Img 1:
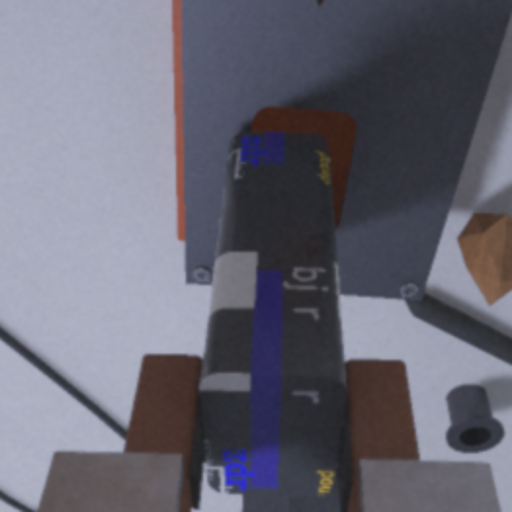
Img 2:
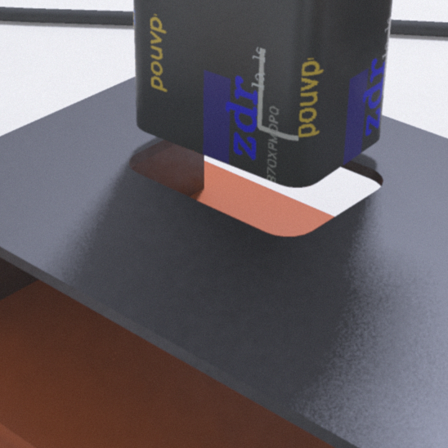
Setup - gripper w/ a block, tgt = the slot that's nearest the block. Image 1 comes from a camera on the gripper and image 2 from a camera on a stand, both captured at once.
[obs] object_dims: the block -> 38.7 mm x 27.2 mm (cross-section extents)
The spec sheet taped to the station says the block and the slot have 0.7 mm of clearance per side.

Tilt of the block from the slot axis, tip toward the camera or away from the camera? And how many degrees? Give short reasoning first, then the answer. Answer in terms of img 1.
If it were straight, the block would be seen about 33° from end-on
It's seen about 32° from end-on
Its rear end leans 33 - 32 = 1° toward the camera, so its tip points away from the camera
Answer: away, 1°

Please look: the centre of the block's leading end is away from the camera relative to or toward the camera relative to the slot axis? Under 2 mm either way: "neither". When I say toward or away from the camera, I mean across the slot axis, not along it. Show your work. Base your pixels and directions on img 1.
Img 1: tip at (278, 194), slot at (298, 175)
Img 2: tip at (256, 129), slot at (254, 170)
Let g be the gap along the axis, d the offset away from img 1's camera, and s the offset to the right in img 1
s ≈ -5.9 mm
In img 1 it looks 5.4 mm out along the axis: 0.52 g + 0.85 d + 0.02 s = 5.4
In img 2 it looks 7.3 mm out along the axis: 0.88 g + 0.28 d - 0.4 s = 7.3
Solving: g = 4.4 mm, d = 3.8 mm
Answer: away

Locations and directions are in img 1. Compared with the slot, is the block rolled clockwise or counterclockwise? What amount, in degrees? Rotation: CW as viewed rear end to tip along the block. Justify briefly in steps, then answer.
Across its tip, its midline runs from (230, 193) to (325, 196)
Matched to the slot, that would run from (230, 191) to (325, 198)
So it's rolled about 4° counterclockwise
Answer: counterclockwise, 4°
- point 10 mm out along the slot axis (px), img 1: (298, 194)
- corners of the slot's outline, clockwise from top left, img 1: (253, 104), (360, 113), (337, 235), (245, 228)
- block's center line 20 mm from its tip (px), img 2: (260, 25)
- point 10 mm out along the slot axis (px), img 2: (255, 119)
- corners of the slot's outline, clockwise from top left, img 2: (116, 163), (223, 110), (395, 178), (291, 243)
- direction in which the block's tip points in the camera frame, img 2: [0.00, 0.84, 0.54]
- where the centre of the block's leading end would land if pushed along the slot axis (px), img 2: (256, 152)
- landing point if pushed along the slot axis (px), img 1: (278, 186)

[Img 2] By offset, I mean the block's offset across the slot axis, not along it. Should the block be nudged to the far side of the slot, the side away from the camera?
No

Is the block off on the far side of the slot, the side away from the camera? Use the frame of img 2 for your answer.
Yes
